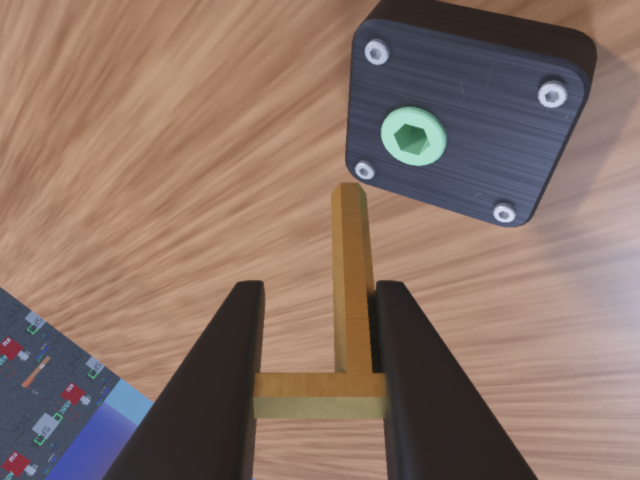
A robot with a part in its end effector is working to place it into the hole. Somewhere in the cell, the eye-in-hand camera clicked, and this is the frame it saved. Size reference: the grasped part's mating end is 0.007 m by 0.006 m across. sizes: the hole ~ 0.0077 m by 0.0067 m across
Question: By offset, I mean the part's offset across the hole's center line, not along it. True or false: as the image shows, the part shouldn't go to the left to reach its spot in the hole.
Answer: True
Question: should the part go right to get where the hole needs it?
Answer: yes
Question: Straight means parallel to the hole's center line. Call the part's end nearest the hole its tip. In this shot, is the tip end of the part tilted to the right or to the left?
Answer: It's tilted to the left.
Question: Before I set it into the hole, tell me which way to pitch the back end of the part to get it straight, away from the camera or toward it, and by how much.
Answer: Away from the camera by 9°
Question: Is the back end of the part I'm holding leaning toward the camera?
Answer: Yes.
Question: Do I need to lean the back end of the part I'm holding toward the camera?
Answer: No.
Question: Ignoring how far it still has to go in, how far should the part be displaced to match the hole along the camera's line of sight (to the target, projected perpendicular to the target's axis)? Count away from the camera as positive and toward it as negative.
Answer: -8.7 mm
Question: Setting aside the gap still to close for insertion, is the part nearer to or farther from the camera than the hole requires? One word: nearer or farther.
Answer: farther
